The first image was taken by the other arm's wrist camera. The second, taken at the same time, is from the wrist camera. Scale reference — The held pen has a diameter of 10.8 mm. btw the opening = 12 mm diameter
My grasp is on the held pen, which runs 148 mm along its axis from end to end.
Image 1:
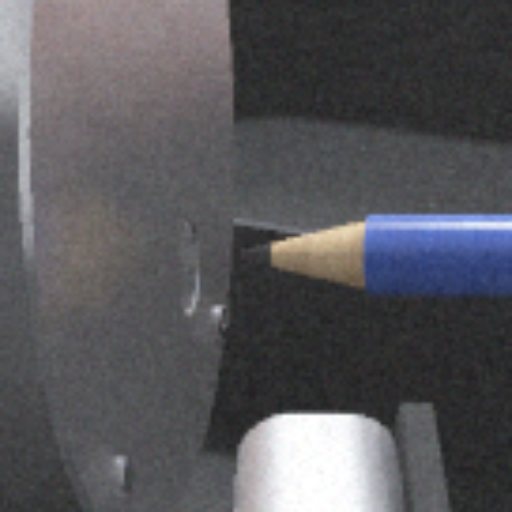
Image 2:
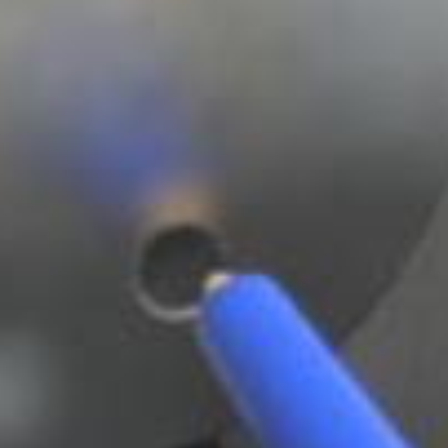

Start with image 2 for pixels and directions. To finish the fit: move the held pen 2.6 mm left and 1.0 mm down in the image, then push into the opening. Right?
Yes. It's already straight, so go ahead.
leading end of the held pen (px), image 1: x=242, y=254
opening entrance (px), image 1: x=189, y=266
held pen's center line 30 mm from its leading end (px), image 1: x=465, y=254
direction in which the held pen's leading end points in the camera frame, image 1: [-0.96, 0.00, 0.27]
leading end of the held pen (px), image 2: x=211, y=277
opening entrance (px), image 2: x=181, y=270
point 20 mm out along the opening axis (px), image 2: x=211, y=316
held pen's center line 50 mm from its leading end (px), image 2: x=309, y=418
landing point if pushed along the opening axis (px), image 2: x=201, y=262
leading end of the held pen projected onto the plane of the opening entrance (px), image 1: x=193, y=254

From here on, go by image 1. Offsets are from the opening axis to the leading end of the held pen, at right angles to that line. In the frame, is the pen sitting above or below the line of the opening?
Above

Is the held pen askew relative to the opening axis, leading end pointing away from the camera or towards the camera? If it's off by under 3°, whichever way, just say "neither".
neither
